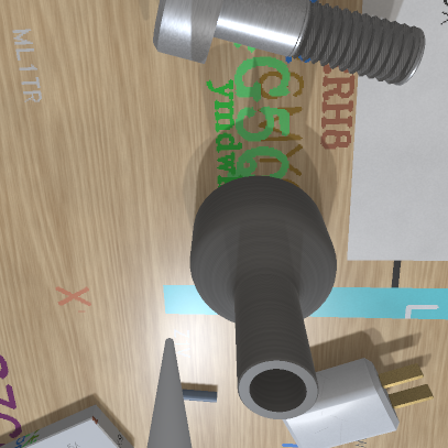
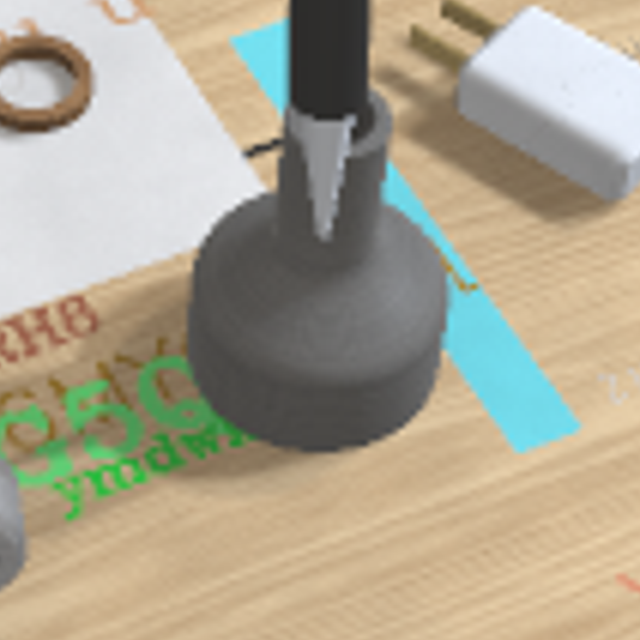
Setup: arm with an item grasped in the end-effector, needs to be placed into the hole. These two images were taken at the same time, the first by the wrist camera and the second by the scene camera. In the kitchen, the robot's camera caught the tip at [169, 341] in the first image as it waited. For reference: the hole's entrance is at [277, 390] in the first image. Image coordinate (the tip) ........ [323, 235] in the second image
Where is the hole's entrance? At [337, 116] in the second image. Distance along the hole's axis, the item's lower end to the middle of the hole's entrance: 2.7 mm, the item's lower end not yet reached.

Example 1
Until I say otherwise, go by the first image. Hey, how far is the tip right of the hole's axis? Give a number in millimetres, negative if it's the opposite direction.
-29

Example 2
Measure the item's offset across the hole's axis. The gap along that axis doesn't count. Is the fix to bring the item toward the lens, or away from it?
Away from the lens, 18 mm.

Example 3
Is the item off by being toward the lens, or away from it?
Toward the lens, 18 mm.

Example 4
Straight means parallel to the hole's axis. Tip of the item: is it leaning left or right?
Left.

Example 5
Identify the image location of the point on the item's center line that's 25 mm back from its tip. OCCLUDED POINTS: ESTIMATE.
[169, 431]

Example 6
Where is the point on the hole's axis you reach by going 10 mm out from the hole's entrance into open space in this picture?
[282, 425]

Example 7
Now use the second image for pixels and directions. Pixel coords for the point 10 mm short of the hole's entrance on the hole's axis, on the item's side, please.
[341, 82]

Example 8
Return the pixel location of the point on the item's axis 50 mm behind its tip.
[328, 39]

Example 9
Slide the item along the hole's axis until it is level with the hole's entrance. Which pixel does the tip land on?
[322, 244]

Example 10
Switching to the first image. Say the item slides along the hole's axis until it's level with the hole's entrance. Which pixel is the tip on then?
[170, 333]
